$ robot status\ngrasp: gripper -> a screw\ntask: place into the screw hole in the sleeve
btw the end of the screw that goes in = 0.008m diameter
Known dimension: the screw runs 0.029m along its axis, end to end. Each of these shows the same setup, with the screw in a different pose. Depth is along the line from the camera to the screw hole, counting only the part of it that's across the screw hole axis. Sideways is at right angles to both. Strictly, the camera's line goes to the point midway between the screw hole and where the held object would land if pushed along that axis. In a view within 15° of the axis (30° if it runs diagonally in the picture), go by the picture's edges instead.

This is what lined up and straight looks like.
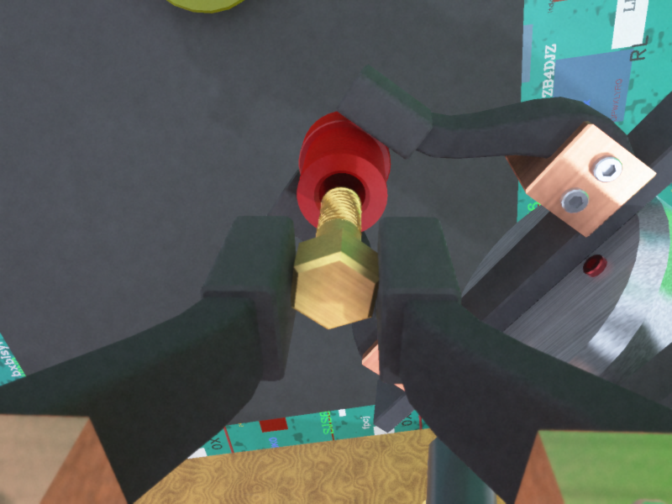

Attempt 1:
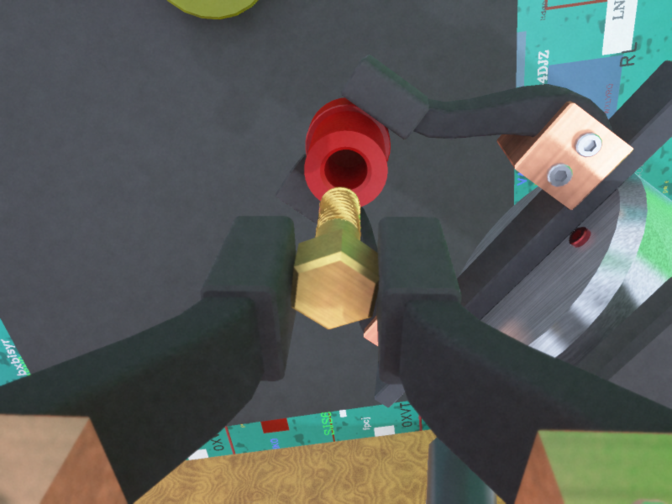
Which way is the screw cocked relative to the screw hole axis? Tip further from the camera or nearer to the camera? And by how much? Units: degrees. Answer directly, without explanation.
nearer, 2°

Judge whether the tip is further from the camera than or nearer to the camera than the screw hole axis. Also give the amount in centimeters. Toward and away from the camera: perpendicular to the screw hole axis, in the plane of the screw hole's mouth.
further, 0.14 cm

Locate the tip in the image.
[340, 204]

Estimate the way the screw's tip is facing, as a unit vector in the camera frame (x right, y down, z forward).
[0.04, -0.53, 0.85]

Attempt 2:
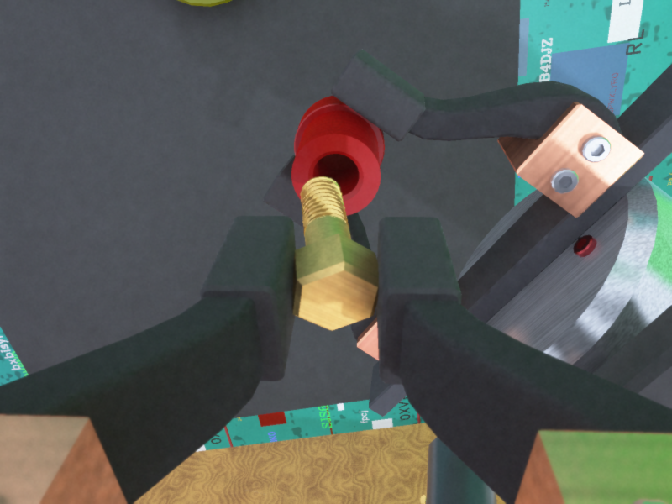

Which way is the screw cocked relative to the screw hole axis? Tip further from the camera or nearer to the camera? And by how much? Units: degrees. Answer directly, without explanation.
nearer, 6°

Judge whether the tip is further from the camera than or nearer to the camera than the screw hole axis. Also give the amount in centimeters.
further, 0.04 cm

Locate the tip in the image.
[320, 193]

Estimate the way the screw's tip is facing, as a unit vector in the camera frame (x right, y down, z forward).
[-0.11, -0.63, 0.77]

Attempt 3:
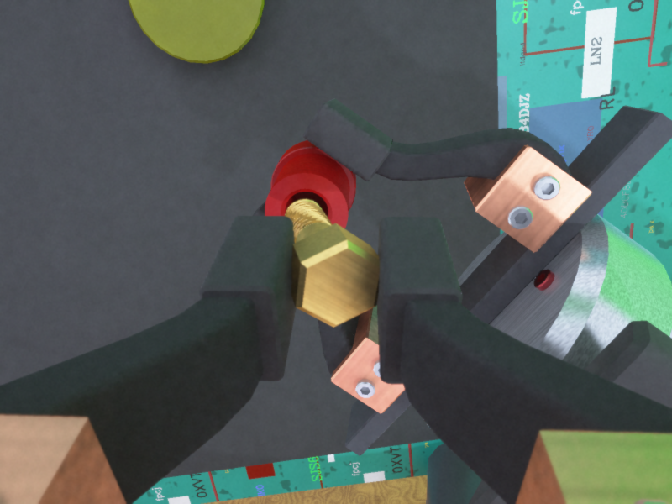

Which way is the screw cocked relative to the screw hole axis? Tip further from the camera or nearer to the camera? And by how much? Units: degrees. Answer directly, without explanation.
further, 6°

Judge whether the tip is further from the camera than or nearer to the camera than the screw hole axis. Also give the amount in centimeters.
nearer, 0.32 cm

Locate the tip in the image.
[303, 217]

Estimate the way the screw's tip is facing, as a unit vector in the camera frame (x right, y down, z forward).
[-0.25, -0.40, 0.88]

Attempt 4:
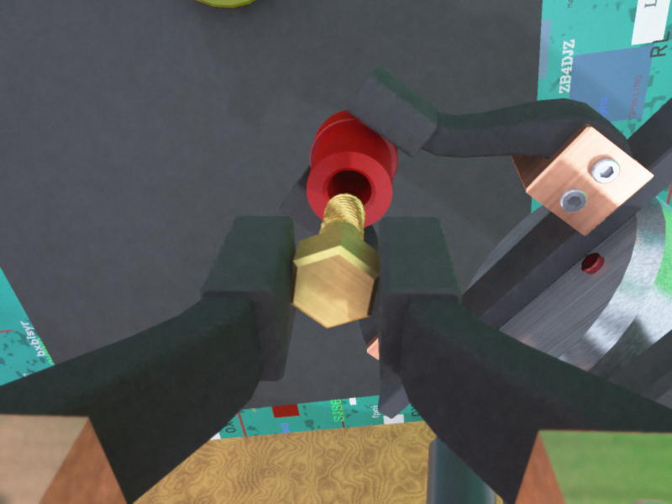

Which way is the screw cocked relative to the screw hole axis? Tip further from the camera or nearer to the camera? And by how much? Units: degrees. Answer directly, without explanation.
further, 5°

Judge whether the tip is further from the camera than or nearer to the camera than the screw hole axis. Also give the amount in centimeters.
nearer, 0.01 cm

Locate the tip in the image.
[345, 211]

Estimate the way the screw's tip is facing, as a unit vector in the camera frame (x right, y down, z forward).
[0.08, -0.46, 0.89]

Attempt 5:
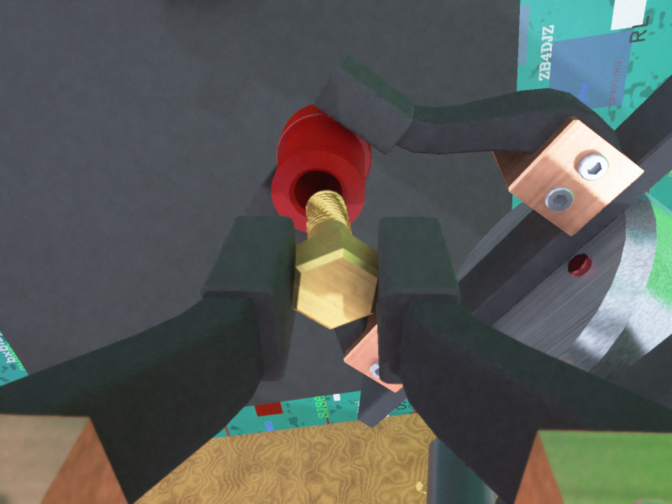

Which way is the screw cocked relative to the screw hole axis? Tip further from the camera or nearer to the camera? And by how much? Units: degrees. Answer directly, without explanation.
further, 5°

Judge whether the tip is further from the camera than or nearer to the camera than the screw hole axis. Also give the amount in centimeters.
further, 0.23 cm

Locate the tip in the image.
[325, 207]

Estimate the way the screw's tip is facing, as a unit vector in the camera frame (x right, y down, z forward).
[-0.07, -0.49, 0.87]

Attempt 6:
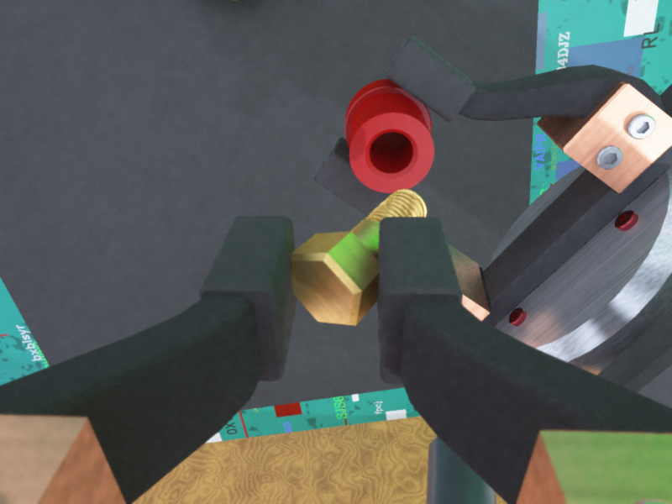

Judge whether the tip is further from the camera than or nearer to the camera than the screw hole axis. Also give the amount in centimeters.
further, 0.40 cm

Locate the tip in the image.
[408, 207]

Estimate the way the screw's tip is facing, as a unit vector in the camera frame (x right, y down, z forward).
[0.55, -0.49, 0.68]

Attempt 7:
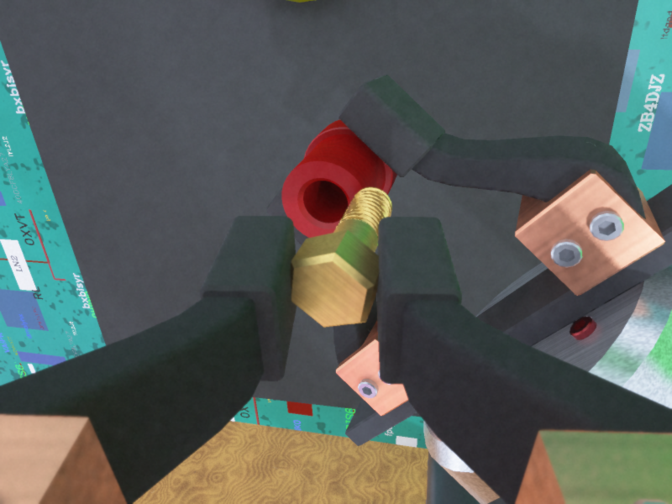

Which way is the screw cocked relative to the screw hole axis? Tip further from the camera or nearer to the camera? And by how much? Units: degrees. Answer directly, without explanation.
nearer, 1°

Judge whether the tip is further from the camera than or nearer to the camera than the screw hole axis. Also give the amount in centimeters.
nearer, 0.60 cm

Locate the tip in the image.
[372, 204]

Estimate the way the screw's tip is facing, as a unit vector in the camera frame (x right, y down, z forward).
[0.29, -0.52, 0.80]
